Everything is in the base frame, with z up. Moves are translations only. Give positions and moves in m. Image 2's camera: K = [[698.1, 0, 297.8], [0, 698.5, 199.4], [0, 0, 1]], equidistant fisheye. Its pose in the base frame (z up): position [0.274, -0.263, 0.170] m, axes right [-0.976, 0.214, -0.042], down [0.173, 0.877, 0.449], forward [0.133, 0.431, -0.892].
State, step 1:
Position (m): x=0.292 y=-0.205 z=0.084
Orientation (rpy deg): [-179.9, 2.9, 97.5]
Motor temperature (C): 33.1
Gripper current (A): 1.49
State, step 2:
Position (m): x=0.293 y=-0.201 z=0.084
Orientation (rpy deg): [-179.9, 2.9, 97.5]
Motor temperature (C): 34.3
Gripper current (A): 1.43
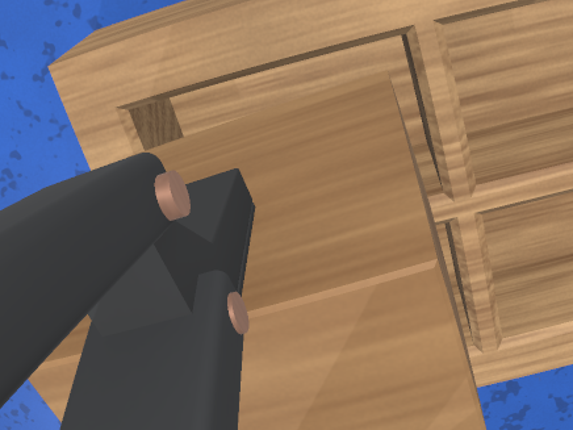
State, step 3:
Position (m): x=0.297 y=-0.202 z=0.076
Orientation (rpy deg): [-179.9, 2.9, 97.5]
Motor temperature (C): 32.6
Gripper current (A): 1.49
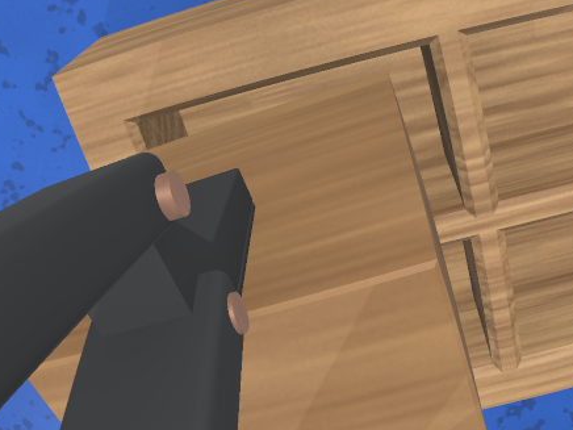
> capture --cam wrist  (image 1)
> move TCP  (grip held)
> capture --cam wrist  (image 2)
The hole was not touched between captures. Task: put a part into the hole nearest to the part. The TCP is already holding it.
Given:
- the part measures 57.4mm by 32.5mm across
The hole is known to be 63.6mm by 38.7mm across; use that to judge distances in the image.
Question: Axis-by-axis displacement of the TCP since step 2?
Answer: x=0.004 y=-0.001 z=-0.008
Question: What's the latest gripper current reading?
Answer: 1.49 A
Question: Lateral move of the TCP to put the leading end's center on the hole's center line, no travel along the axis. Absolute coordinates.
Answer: x=0.292 y=-0.203 z=0.076
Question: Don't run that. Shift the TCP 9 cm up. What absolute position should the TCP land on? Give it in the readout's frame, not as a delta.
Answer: x=0.297 y=-0.202 z=0.166
